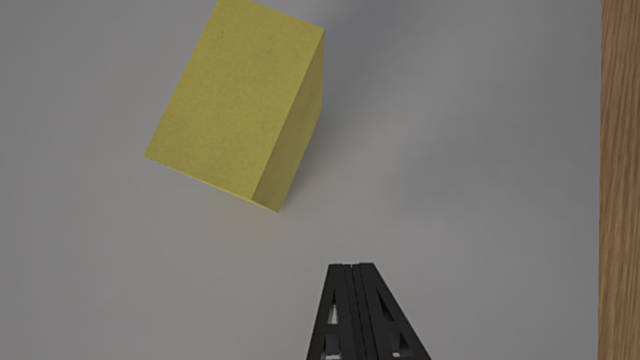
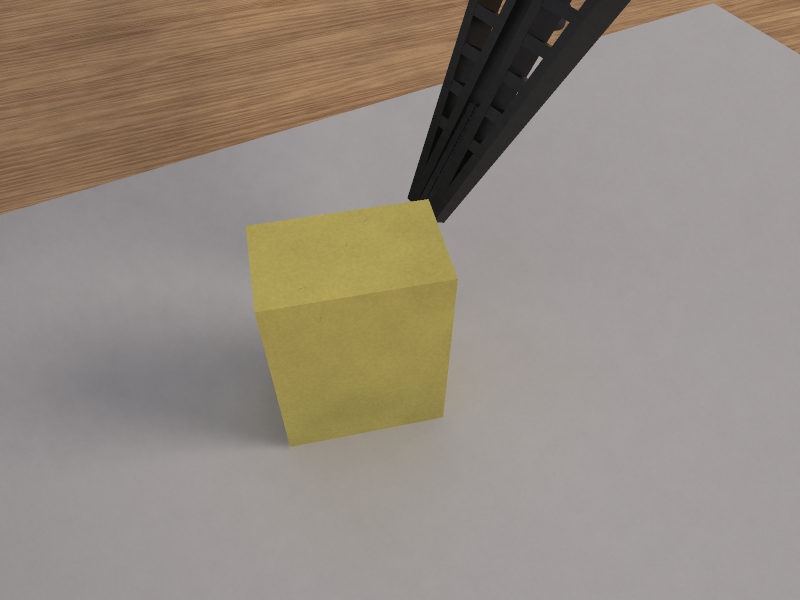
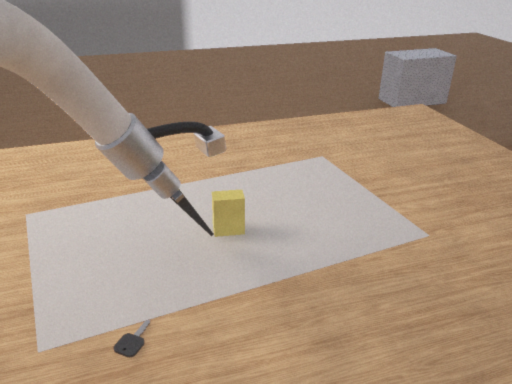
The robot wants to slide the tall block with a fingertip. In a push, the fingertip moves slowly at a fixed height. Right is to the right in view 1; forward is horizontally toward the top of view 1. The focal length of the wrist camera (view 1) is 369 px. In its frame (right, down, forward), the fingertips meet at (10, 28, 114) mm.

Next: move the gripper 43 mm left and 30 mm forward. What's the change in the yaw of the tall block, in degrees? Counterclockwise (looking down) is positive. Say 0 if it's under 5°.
-34
